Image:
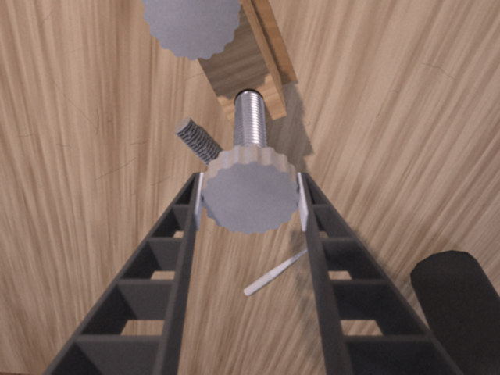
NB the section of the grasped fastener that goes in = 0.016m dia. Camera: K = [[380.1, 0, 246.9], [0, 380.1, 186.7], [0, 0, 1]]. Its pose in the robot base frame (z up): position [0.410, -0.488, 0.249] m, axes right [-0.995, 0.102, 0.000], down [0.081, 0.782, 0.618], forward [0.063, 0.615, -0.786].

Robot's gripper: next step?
Swing the grasped fastener's rear end 3° toward the viewer, pivoting on its tip. Then slide it straight in.

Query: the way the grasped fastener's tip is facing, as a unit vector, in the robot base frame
[0.00, -0.05, -1.00]

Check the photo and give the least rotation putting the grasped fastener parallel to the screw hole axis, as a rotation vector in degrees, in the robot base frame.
[3, 0, 0]
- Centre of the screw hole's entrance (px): [249, 102]
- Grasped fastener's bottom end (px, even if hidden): [249, 104]
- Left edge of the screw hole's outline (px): [234, 103]
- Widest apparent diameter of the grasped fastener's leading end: 27 px
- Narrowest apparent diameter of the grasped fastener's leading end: 24 px
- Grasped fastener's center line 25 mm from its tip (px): [249, 129]
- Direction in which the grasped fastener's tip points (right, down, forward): [0.00, -0.66, 0.76]
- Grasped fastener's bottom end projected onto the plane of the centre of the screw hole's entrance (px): [249, 102]
